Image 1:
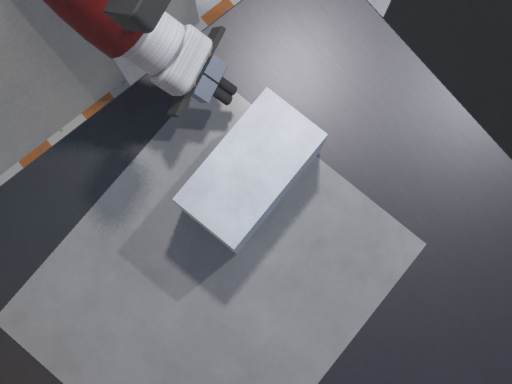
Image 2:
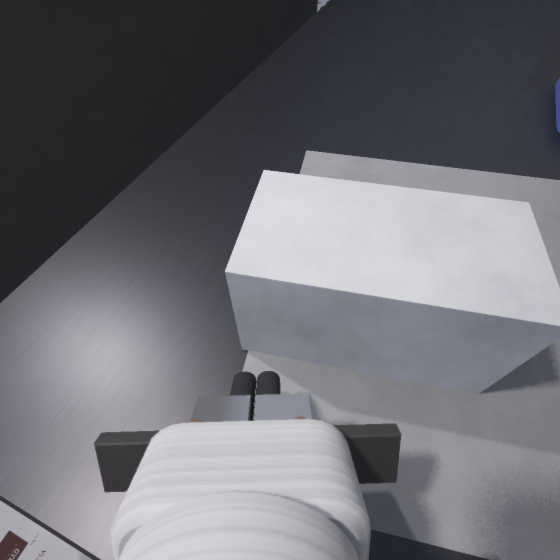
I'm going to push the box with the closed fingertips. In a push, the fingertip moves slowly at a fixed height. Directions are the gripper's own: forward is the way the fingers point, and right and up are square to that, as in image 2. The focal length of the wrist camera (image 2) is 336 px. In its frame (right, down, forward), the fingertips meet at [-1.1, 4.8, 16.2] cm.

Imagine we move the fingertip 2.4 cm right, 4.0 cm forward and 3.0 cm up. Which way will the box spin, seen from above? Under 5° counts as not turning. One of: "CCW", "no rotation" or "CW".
CW
